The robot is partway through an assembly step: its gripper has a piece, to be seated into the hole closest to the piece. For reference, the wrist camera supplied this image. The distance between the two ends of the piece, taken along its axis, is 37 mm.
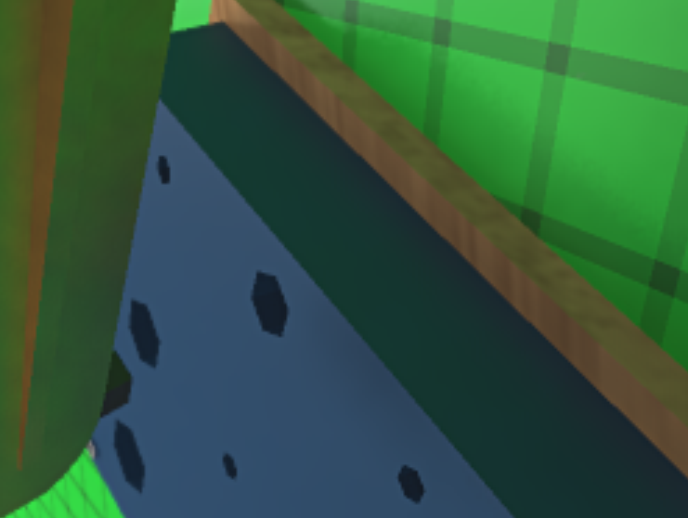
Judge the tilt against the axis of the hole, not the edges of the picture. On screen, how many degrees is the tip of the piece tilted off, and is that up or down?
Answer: 11°, up

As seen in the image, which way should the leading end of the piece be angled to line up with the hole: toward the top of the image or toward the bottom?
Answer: bottom

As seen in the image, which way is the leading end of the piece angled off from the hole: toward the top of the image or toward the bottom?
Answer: top

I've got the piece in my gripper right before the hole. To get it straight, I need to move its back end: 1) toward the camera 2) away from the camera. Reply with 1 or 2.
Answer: 2

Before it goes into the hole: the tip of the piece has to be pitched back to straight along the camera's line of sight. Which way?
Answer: Toward the lens

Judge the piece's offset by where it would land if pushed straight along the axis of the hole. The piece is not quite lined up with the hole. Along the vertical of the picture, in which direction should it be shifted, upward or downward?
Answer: Upward
